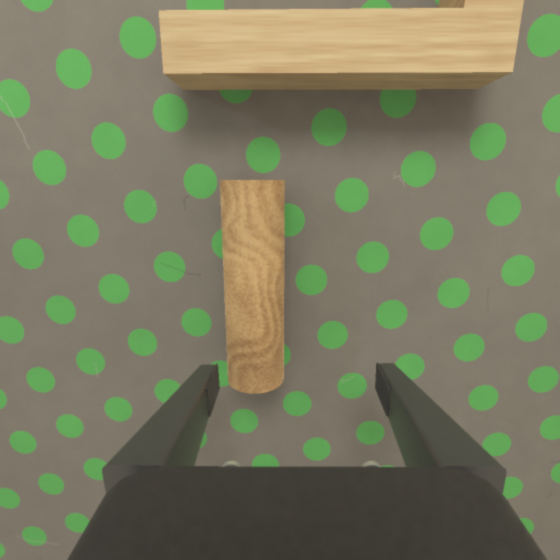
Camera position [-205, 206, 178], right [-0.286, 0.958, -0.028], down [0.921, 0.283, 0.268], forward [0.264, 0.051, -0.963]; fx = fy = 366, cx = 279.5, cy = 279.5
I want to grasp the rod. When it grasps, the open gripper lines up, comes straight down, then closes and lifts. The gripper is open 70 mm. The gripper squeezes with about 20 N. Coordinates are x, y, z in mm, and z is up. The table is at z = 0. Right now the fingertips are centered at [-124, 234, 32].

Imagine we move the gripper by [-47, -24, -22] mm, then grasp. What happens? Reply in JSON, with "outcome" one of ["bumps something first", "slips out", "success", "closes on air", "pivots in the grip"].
{"outcome": "success"}

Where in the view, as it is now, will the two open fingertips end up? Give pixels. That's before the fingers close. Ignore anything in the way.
[203, 252] and [352, 250]

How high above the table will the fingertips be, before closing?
9 mm
